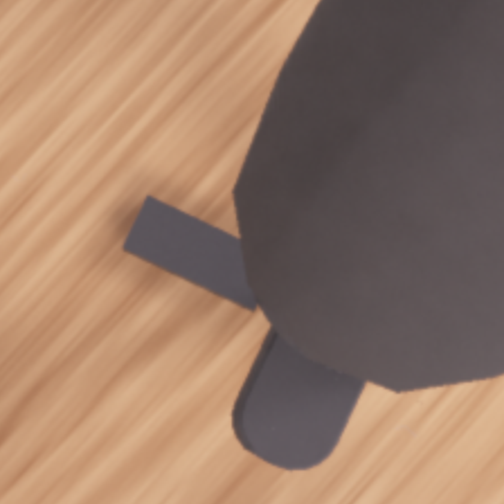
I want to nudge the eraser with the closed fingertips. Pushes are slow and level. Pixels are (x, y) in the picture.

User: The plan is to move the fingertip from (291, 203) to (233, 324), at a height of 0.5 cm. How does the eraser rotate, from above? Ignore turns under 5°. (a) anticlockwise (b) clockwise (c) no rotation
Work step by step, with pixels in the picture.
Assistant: In the picture, it goes mostly down.
The center of mass is at (201, 254).
The push's line passes right of the center of mass.
Pushing down, right of the center of mass, turns it clockwise.
Answer: b
